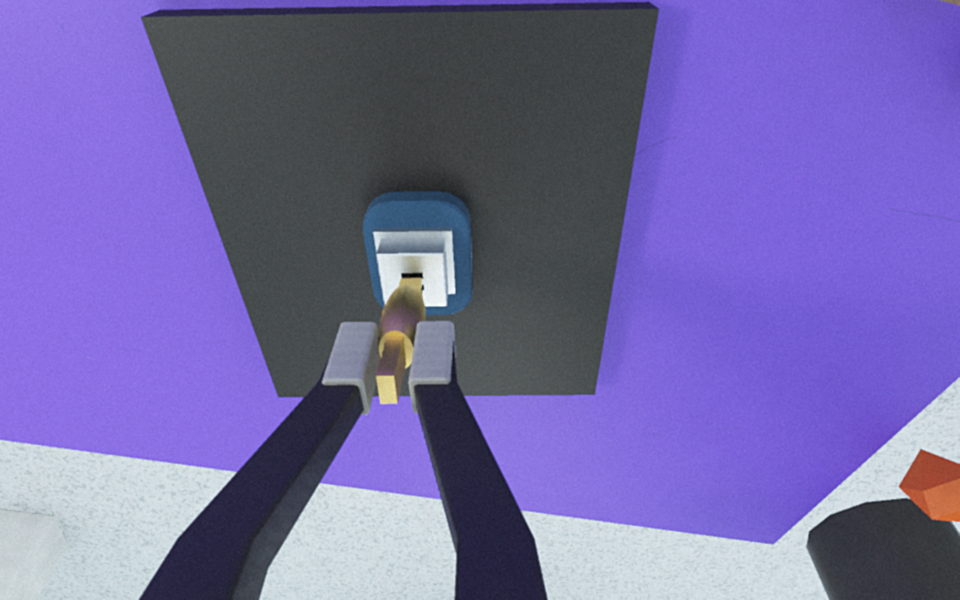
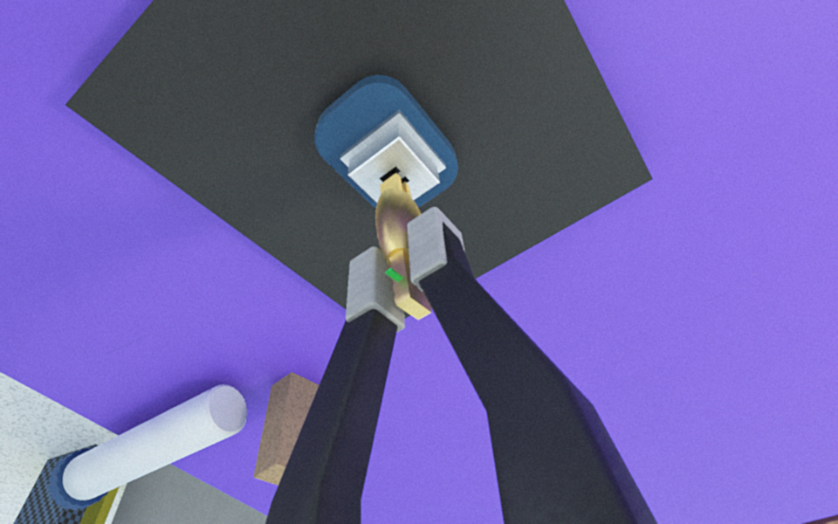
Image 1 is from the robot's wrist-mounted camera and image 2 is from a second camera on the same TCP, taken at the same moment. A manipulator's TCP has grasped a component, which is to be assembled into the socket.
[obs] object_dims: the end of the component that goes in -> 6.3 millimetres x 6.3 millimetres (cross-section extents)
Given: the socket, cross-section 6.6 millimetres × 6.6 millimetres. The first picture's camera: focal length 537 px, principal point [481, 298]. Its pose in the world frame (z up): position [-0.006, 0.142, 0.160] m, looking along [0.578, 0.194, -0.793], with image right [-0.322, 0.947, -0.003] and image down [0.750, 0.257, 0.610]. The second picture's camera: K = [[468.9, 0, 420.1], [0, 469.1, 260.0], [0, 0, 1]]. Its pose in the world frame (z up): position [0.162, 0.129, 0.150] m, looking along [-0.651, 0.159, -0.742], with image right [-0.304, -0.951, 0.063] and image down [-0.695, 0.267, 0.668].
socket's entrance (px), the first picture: [412, 281]
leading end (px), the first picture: [412, 287]
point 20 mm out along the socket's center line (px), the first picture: [405, 325]
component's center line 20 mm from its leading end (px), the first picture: [402, 324]
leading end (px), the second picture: [394, 184]
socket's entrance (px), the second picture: [394, 179]
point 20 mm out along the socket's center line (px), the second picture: [396, 220]
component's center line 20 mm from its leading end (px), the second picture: [401, 231]
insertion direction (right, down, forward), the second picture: [-0.06, -0.67, 0.74]
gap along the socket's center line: 2.7 mm
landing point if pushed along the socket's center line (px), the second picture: [394, 179]
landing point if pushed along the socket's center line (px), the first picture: [413, 281]
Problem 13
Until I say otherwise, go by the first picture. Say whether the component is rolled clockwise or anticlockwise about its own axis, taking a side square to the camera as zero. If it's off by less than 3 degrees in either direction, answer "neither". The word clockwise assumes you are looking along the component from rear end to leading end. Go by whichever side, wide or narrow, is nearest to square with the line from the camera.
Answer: anticlockwise
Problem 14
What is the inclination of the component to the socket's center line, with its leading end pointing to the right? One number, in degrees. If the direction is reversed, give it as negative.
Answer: 2
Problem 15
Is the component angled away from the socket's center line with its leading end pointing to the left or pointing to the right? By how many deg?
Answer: 2 degrees right
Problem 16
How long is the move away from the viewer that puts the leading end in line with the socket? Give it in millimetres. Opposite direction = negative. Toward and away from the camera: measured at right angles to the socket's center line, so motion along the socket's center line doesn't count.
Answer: 0.1
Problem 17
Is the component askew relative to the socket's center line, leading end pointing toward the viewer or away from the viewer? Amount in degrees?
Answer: 6 degrees away
